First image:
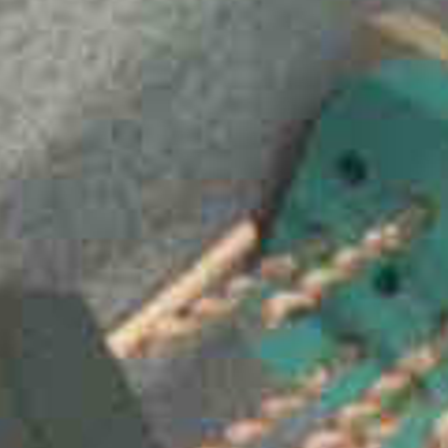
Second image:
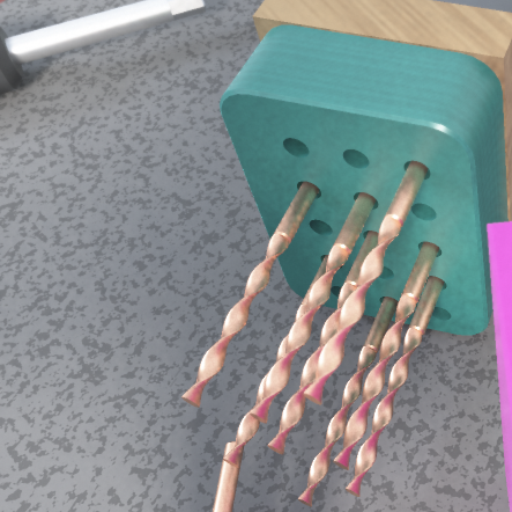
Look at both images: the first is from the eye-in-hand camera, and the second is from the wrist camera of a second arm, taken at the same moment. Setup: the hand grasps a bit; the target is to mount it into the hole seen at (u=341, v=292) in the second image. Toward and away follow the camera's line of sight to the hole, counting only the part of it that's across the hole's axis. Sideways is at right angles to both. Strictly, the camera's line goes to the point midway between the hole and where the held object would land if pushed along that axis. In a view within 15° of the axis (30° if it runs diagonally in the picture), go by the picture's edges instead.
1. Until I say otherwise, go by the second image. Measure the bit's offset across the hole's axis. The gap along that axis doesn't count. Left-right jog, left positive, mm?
-5.9 mm
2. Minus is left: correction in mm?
5.9 mm
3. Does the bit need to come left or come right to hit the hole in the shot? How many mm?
Right, 5.9 mm
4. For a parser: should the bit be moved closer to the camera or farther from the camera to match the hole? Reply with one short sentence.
It should be moved farther from the camera.
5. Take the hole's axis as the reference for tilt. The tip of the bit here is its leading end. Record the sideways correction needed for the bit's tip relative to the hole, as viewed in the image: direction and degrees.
Right, 15°
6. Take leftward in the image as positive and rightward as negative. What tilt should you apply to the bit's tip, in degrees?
-15°
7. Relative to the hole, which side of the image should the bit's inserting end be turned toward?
Right
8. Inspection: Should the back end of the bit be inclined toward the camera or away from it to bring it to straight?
The back end should be inclined 8° away from the camera.
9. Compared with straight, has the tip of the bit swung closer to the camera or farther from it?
farther
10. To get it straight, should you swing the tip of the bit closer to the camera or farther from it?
closer
